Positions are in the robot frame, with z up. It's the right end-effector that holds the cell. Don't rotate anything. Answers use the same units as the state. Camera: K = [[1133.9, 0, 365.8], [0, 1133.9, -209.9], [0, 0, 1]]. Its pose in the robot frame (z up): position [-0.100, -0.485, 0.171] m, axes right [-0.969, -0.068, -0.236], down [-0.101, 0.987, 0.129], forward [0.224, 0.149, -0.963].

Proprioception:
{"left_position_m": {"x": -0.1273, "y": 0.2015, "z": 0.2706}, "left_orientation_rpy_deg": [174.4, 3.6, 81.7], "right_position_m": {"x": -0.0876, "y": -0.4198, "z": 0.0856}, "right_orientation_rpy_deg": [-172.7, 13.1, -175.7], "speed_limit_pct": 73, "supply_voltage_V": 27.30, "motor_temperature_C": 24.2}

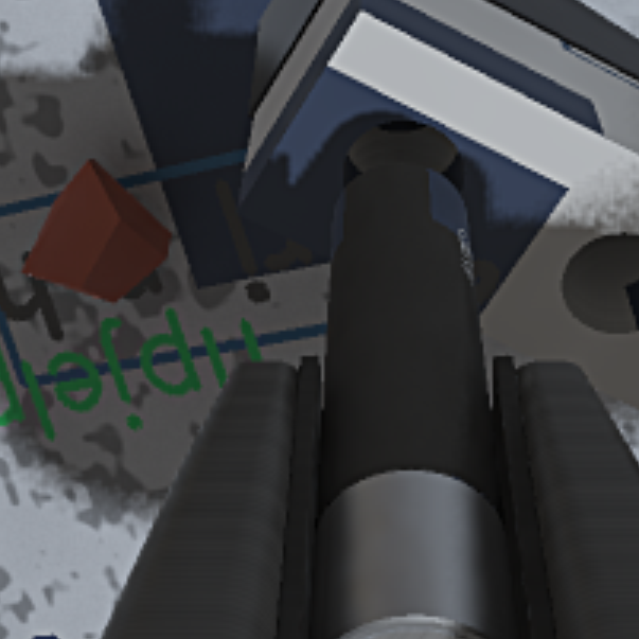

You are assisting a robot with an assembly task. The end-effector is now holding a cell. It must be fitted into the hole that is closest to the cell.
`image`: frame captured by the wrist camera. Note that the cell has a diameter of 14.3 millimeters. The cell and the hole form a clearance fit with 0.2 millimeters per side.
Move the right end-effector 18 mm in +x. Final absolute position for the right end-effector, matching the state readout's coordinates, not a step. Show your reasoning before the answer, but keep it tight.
Now at {"x": -0.0876, "y": -0.4198, "z": 0.0856}
Move by {"x": 0.0180, "y": 0.0000, "z": 0.0000}
x: -0.0876 + 0.0180 = -0.0696
y: -0.4198 + 0.0000 = -0.4198
z: 0.0856 + 0.0000 = 0.0856
Answer: {"x": -0.0696, "y": -0.4198, "z": 0.0856}

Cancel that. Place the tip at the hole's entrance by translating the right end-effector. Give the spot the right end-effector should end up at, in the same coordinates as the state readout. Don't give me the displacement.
{"x": -0.0851, "y": -0.4171, "z": 0.0705}
